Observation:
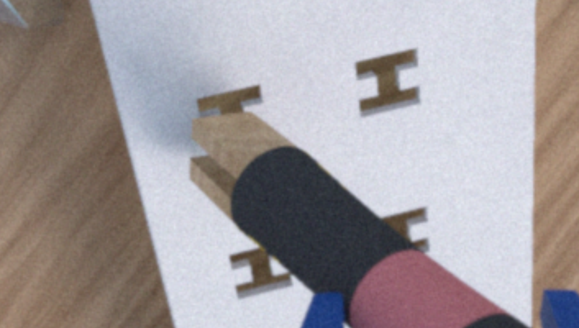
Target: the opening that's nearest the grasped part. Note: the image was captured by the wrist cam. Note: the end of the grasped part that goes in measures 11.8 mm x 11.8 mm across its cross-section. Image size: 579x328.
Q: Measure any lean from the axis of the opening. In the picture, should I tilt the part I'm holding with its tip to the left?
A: No
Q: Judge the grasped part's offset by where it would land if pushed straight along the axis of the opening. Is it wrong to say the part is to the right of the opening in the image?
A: Yes
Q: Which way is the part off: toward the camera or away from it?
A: Away from the camera, 1.4 mm.
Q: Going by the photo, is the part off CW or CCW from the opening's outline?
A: It's off 15° CW.
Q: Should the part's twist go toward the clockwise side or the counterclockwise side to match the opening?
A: counterclockwise
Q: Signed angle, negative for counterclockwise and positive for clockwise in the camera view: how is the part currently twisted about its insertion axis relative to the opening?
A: 15°
